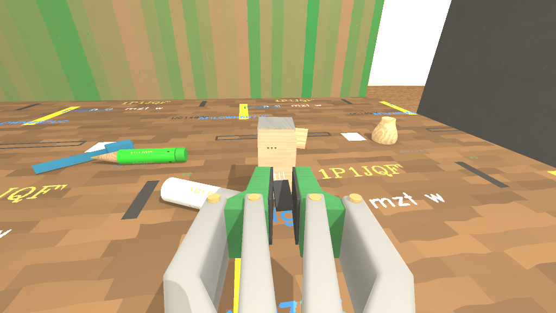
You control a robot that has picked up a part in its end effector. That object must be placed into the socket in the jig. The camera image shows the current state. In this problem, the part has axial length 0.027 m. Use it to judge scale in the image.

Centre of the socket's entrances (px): [271, 148]
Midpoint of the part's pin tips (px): [278, 173]
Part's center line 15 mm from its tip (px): [281, 191]
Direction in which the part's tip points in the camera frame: [-0.11, -0.60, 0.79]
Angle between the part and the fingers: 17 deg
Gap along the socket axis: 0.0303 m
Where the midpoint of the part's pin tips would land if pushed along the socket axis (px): [276, 150]

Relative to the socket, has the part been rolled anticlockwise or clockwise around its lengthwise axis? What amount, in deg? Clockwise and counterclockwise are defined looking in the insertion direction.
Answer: Unclear from this view: somewhere between 17 deg clockwise and 15 deg anticlockwise. I'd look again from closer, or from another side.

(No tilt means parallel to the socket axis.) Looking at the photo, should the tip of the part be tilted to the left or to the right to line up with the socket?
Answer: To the right.

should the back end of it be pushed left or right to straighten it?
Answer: left

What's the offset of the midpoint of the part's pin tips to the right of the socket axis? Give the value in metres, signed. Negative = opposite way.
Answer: +0.0036

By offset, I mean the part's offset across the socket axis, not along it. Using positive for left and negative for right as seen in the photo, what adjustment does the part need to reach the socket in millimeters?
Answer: +3.6 mm

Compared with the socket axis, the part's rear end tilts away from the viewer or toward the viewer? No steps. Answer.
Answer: Away

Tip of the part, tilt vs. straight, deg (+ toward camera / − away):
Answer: 10°

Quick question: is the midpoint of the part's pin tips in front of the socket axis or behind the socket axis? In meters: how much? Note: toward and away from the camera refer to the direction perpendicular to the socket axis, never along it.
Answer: Behind, 0.0023 m
